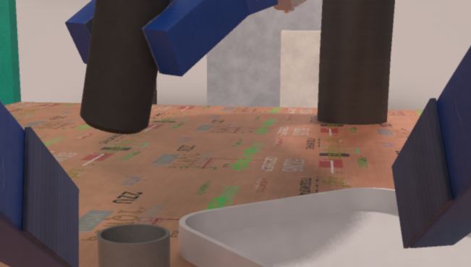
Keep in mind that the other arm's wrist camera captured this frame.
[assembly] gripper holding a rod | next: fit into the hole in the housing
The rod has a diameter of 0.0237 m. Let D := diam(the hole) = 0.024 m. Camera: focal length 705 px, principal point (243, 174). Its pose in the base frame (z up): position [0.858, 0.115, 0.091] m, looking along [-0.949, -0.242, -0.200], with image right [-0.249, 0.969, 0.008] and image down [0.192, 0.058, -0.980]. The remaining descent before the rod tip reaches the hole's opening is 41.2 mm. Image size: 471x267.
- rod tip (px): (113, 124)
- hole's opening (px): (133, 233)
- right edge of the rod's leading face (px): (141, 128)
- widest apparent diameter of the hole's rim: 66 px
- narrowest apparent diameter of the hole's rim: 18 px
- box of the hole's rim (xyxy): [100, 224, 166, 243]
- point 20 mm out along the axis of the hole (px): (132, 180)
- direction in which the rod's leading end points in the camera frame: [-0.21, 0.92, 0.32]
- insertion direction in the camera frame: [-0.01, 0.98, 0.20]
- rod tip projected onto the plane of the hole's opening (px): (116, 239)
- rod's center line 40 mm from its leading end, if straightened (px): (110, 5)
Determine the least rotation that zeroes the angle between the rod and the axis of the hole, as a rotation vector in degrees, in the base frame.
[13, -4, 0]
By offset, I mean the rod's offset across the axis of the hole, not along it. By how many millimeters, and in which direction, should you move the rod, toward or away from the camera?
6.6 mm away from the camera
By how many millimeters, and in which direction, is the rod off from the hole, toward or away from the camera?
6.6 mm toward the camera
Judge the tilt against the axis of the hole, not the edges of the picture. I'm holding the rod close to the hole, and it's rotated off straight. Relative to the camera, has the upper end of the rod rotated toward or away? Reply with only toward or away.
toward
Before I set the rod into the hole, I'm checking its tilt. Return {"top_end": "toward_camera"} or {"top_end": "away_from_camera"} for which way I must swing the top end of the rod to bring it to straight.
{"top_end": "away_from_camera"}
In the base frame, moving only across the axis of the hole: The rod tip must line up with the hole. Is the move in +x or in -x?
-x
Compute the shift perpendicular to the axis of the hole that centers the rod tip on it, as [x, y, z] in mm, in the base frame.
[-8.5, 2.8, 0.0]
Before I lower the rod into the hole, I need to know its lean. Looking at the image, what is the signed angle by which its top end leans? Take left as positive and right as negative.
-10°
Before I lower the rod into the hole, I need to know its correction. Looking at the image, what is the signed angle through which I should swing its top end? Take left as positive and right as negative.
10°
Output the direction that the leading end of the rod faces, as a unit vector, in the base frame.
[-0.08, -0.23, -0.97]
